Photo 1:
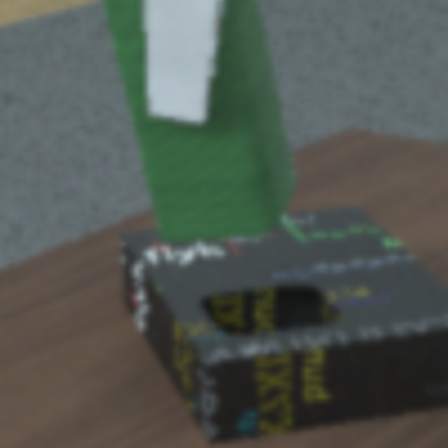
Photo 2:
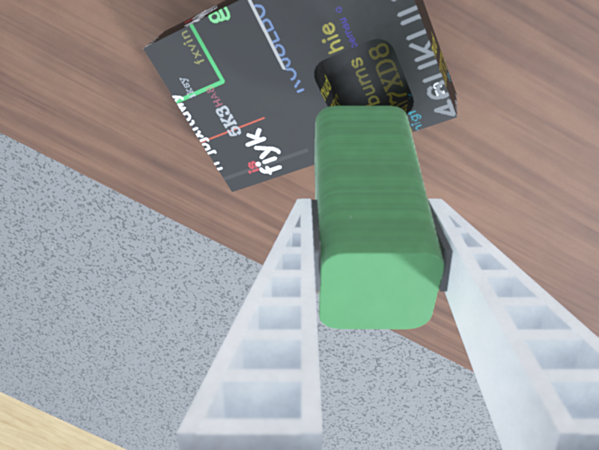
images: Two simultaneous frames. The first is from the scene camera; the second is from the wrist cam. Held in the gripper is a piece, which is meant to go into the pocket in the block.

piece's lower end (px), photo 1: (229, 208)
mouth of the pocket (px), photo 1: (269, 309)
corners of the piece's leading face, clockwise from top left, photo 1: (183, 182), (300, 173), (278, 235), (154, 244)
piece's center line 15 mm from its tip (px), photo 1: (216, 150)
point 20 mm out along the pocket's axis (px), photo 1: (266, 228)
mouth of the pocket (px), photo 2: (363, 88)
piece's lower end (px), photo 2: (359, 144)
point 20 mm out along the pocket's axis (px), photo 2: (356, 113)
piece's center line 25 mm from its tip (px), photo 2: (365, 195)
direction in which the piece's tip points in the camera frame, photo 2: [0.00, -0.69, 0.73]
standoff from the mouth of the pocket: 25.4 mm
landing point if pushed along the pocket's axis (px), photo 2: (368, 111)
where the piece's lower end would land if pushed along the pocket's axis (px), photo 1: (233, 311)
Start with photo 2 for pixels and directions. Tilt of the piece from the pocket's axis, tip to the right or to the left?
left
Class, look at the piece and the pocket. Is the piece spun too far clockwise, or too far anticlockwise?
clockwise
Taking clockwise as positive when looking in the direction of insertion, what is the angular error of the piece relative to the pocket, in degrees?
27°
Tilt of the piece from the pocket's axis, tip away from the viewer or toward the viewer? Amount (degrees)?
4° toward
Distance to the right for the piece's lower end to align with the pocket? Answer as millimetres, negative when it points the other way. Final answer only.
-3.8
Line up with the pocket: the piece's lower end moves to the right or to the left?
left
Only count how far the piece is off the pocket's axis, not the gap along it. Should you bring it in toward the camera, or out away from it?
In toward the camera
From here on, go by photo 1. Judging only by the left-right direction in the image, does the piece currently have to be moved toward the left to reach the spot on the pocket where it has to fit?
No
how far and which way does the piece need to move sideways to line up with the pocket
8.5 mm right
